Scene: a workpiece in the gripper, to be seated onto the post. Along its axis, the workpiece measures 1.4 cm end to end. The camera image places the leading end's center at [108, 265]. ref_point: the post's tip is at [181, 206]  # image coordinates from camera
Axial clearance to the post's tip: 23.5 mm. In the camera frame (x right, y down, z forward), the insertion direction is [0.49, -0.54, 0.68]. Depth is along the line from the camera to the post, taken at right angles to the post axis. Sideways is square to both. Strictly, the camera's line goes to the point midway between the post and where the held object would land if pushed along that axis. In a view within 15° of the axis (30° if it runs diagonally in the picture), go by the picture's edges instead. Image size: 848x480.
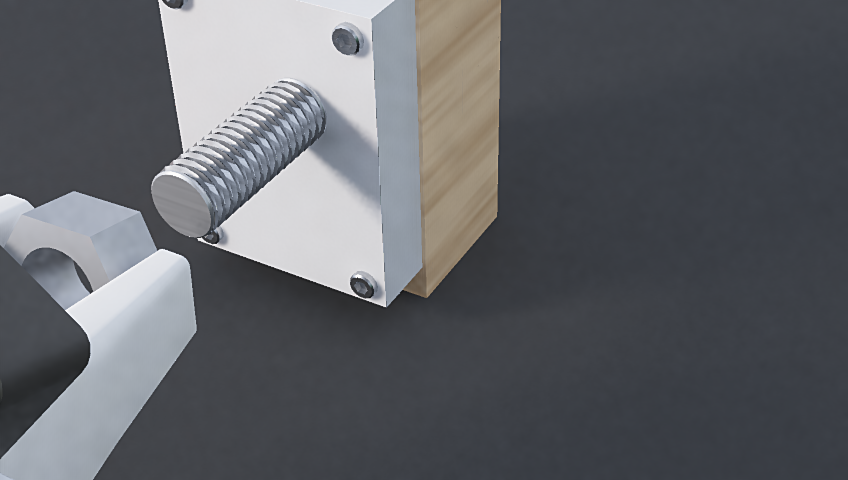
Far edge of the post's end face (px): [164, 220]
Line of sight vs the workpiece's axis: 46.2°
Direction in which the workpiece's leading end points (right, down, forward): [0.45, -0.33, 0.83]
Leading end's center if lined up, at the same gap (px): [101, 272]
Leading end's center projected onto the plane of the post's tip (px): [188, 198]
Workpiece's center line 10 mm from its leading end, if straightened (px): [71, 296]

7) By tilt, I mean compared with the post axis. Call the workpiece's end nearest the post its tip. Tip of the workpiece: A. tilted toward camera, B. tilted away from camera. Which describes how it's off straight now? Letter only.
B

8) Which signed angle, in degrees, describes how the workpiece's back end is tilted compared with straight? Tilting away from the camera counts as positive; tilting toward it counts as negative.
-12.1°

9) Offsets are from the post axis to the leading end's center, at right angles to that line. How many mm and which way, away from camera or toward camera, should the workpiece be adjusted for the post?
3.4 mm away from the camera.

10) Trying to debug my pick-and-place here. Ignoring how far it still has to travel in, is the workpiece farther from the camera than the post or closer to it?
Closer

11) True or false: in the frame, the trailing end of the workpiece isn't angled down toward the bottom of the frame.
True

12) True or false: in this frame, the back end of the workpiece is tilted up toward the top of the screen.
True
